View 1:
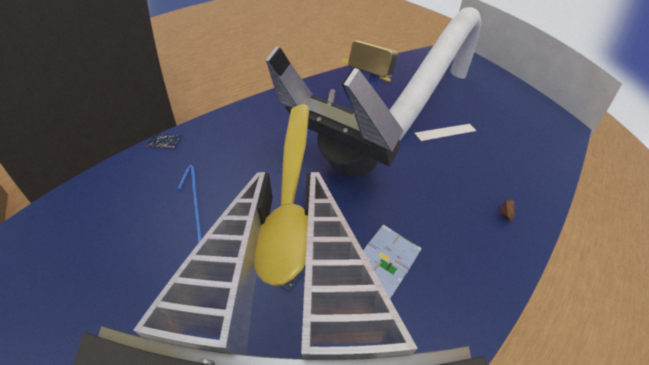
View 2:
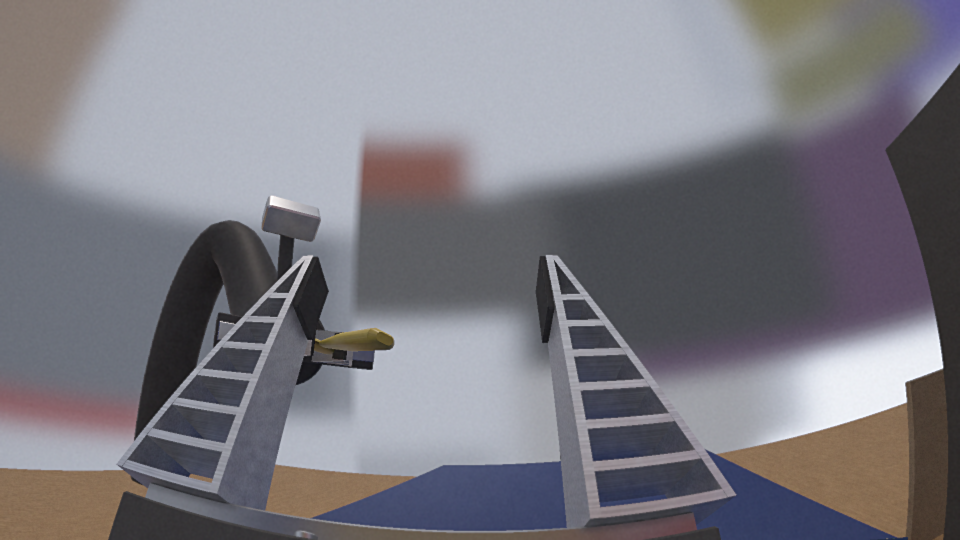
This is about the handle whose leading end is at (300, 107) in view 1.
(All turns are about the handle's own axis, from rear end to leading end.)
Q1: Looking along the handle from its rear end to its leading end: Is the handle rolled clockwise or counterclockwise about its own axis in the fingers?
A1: Counterclockwise

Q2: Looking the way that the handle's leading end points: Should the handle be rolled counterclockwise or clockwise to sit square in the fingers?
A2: Clockwise

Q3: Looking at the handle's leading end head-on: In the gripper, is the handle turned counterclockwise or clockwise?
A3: Clockwise

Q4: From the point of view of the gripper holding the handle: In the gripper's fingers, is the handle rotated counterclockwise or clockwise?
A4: Counterclockwise
